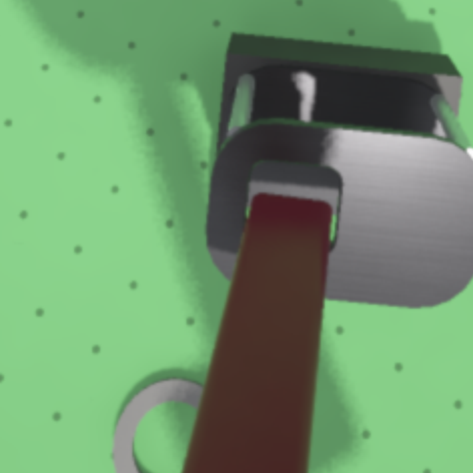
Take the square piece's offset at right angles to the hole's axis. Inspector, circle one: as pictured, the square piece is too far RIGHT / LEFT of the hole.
Left
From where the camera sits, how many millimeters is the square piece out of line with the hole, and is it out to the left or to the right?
0.8 mm, to the left
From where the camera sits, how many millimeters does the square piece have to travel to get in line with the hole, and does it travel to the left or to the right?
0.8 mm, to the right
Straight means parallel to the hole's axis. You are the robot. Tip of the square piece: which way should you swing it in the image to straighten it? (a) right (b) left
b
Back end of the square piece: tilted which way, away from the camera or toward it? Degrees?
Away from the camera, 8°
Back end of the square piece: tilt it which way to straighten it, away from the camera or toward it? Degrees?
Toward the camera, 8°
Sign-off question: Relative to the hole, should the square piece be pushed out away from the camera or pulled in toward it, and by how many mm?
In toward the camera, 4.6 mm
